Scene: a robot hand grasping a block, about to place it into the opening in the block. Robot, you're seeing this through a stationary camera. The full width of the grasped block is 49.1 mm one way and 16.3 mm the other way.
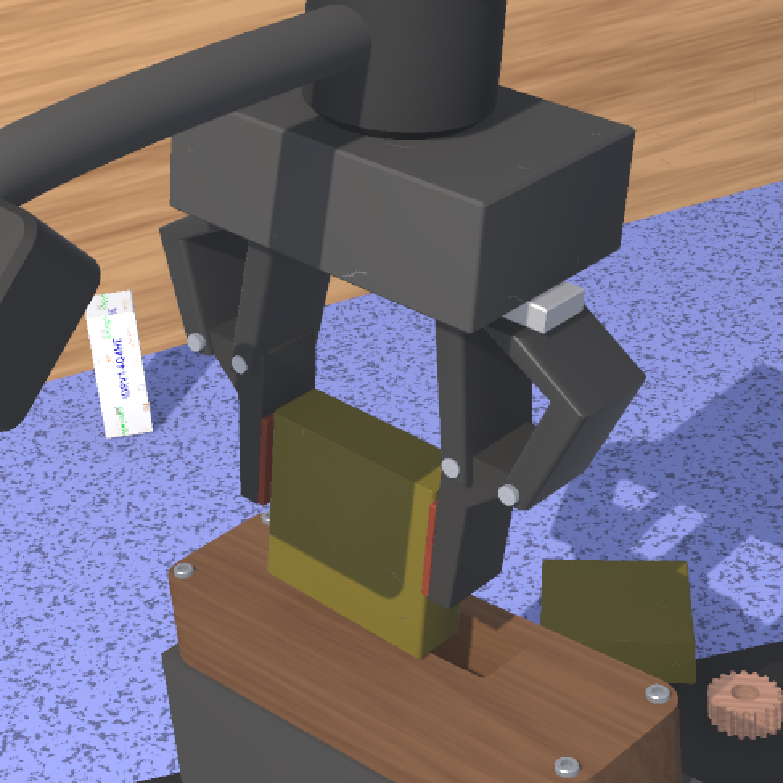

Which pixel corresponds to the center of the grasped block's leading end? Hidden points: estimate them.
(360, 599)
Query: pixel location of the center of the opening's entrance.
(426, 623)
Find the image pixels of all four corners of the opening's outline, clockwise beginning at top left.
(329, 603), (375, 573), (530, 644), (483, 679)
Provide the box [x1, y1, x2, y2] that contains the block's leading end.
[265, 544, 459, 659]
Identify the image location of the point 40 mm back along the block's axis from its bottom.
(369, 465)
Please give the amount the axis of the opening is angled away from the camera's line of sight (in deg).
55.2°
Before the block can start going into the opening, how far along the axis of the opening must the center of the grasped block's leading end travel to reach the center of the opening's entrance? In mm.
4.2 mm
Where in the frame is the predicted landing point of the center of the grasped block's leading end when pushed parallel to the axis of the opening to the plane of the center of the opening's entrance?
(361, 613)
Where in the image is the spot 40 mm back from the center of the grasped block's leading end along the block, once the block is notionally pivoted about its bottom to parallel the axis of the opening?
(344, 461)
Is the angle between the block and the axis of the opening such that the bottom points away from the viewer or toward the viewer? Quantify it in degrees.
Away, 3.2°
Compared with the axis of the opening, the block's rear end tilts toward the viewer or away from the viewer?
Toward
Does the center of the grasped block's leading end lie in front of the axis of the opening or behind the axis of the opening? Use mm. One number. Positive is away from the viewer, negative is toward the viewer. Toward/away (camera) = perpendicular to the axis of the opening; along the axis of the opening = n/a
+6.2
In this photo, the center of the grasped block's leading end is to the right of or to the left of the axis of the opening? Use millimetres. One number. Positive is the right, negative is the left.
-15.7
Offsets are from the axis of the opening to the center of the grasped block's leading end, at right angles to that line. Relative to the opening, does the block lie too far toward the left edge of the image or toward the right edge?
It lies too far toward the left edge.
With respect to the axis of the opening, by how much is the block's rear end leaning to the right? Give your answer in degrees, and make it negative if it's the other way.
+8.7
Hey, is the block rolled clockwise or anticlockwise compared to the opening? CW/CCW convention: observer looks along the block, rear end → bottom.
Anticlockwise
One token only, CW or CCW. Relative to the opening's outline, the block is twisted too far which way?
CCW
